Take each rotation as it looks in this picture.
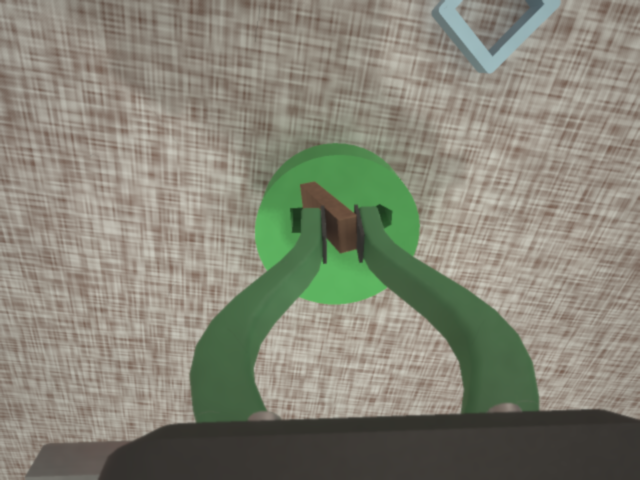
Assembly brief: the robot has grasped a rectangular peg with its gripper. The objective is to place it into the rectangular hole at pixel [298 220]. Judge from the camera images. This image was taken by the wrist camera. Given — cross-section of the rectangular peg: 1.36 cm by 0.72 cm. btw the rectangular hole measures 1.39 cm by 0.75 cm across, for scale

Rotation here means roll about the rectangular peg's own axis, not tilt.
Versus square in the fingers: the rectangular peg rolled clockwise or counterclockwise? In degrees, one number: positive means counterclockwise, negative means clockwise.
4
